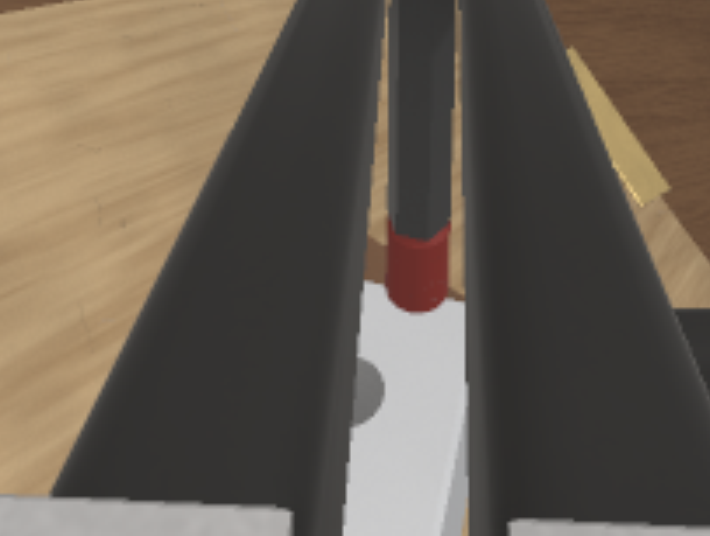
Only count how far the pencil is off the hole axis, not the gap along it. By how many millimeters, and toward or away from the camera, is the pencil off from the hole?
1.2 mm toward the camera.
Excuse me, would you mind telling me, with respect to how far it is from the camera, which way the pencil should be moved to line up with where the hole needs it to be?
Farther from the camera
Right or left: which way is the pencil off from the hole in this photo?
It's off to the right.
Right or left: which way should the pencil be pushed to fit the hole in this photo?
It should be pushed to the left.
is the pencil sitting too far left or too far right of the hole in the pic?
too far right
